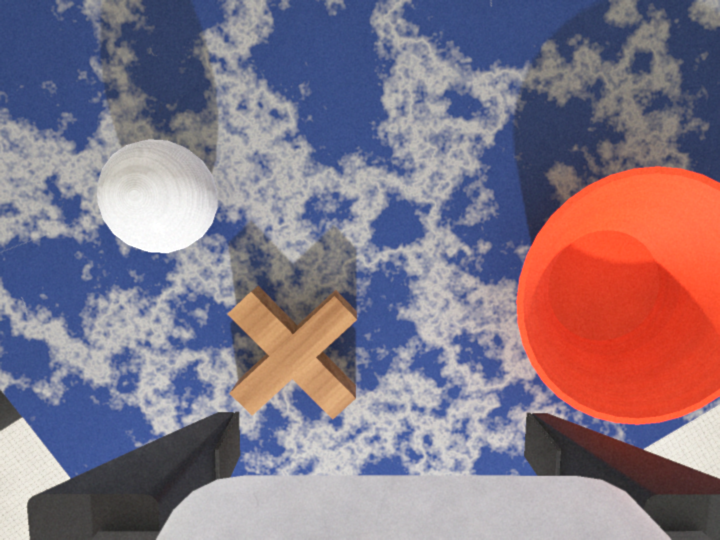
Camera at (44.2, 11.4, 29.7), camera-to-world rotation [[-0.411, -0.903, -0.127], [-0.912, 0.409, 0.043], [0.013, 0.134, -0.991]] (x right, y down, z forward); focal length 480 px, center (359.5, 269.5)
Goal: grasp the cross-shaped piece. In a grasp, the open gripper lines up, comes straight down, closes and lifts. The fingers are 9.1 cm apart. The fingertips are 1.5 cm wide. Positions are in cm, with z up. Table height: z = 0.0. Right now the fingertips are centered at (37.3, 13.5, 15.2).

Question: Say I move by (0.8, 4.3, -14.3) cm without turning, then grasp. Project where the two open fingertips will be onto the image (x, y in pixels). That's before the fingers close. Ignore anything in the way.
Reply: (226, 339) and (373, 340)

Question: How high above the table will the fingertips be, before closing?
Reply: 0.9 cm

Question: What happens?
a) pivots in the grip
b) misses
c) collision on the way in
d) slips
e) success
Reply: e
